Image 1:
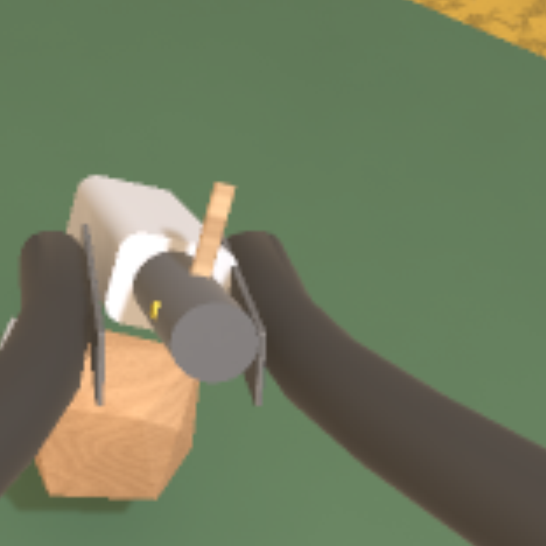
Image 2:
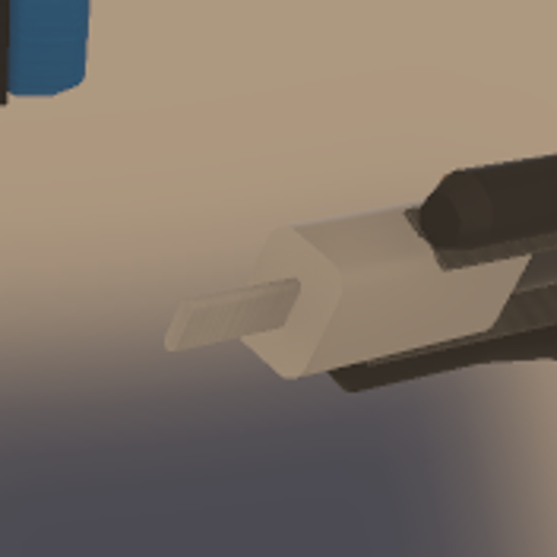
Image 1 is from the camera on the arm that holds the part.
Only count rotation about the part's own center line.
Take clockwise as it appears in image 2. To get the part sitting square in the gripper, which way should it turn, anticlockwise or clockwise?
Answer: Clockwise

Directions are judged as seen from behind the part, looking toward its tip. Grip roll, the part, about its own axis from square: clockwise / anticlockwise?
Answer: Clockwise

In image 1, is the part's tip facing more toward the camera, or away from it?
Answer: Away

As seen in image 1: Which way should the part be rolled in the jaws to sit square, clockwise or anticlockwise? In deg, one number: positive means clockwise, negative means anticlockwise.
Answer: -13

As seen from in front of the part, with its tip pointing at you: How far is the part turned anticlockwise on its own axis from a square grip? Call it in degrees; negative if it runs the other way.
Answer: 13
